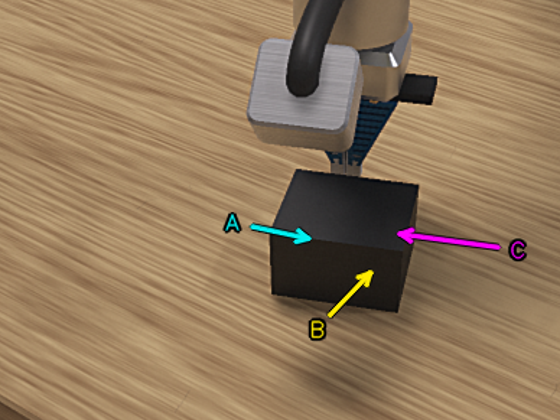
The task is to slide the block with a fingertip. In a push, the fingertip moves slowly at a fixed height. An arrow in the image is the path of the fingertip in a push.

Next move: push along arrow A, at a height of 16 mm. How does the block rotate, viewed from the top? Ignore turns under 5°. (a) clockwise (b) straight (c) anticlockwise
b

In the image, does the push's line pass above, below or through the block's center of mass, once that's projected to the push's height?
Through it

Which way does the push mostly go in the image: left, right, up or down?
right

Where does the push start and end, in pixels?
From (252, 226) to (308, 238)
